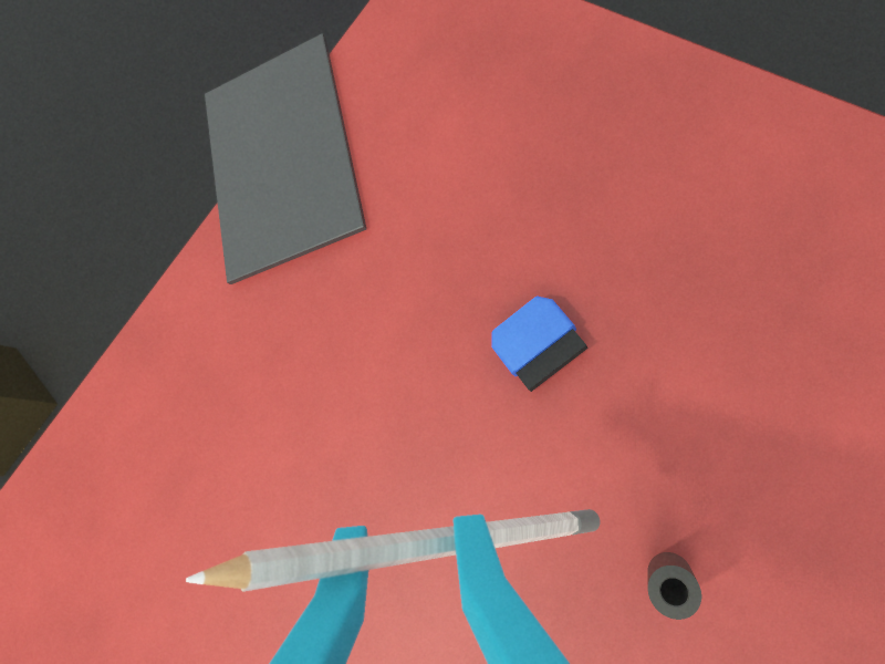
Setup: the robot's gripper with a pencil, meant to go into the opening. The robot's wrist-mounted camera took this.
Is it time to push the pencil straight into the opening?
Not yet. Tilt the pencil's tail end 27° right, pivoting on its leading end. Shift the pencil 23.8 mm right and 23.8 mm down in the image. Then push it straight in.
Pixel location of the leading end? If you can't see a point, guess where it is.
[592, 520]
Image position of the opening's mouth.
[674, 592]
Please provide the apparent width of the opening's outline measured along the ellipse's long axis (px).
30 px
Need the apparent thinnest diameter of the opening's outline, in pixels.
25 px
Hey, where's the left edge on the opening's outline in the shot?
[660, 591]
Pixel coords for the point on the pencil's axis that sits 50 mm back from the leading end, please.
[492, 534]
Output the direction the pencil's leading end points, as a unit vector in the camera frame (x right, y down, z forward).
[0.72, 0.15, 0.68]
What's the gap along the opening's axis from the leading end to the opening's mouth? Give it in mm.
Hard to tell from nearly end-on: about 6 to 29 mm. A side view would help.
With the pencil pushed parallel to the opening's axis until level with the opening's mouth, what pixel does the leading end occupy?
[596, 516]
